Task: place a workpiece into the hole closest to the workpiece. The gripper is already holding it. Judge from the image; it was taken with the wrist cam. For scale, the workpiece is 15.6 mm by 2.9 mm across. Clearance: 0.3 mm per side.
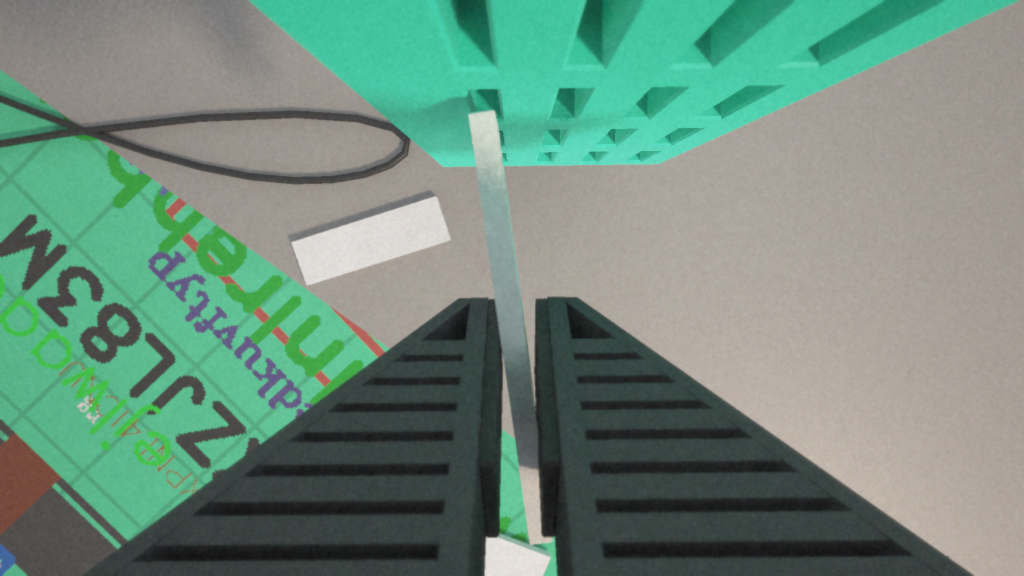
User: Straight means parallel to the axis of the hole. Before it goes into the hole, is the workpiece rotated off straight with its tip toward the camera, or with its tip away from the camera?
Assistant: It's rotated with its tip toward the camera.
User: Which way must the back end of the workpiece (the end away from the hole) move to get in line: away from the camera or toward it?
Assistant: Toward it
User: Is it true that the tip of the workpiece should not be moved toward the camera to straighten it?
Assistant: Yes
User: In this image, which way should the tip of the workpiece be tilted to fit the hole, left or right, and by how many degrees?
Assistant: Right, 7 degrees
